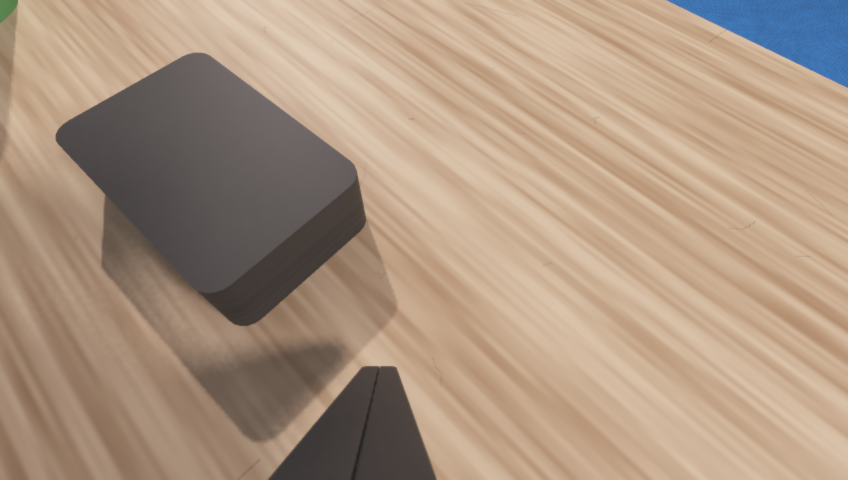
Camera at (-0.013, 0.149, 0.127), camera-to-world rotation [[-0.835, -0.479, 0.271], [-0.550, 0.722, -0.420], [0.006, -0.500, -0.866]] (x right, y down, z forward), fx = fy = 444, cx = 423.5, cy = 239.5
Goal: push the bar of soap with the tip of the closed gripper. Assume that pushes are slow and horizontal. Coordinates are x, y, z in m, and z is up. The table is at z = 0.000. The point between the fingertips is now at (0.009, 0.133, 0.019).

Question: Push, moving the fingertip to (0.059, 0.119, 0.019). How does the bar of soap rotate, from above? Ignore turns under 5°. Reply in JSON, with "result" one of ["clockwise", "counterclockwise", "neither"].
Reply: {"result": "neither"}
